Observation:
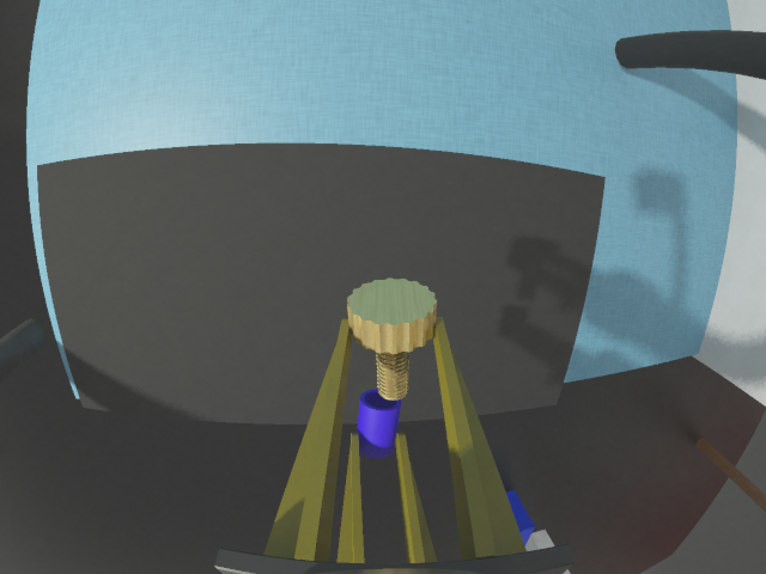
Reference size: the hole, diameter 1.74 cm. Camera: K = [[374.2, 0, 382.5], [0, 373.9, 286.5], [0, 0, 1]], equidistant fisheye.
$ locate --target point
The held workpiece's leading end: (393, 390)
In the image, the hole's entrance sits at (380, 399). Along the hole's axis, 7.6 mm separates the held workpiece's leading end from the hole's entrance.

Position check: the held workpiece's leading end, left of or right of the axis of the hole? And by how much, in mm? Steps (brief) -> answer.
Tip at (393, 390), hole at (380, 399)
Gap along the axis ≈ 7.6 mm
Pushed straight in, it lands at (391, 402)
Its miss has a component of 11.0 px right
Scale that way ≈ 1.92 px/mm
Offset = 11.0 / 1.92 = 5.7 mm
Answer: Right, 5.7 mm
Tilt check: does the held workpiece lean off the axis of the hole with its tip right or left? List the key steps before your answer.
Tip at (393, 390)
50 mm back along its center line: (392, 308)
If it were straight, that would be at (405, 296)
The difference has a component of 12.4 px left
At about 2.23 px/mm, that's 12.4 / 2.23 = 5.6 mm
Its back end leans asin(5.6 / 50) = 6° that way, so its tip points right
Answer: Right
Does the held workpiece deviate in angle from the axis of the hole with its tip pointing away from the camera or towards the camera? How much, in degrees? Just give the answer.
Away, 16°
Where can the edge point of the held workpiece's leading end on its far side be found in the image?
(394, 380)
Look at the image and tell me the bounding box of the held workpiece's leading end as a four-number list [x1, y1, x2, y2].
[379, 380, 407, 400]
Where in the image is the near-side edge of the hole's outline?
(379, 408)
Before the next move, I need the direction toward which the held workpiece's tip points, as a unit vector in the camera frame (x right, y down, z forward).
[0.03, 0.87, 0.49]
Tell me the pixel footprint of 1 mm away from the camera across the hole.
1.0
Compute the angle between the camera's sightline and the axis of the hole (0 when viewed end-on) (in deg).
59°
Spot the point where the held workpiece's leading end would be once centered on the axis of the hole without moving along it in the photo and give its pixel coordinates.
(382, 387)
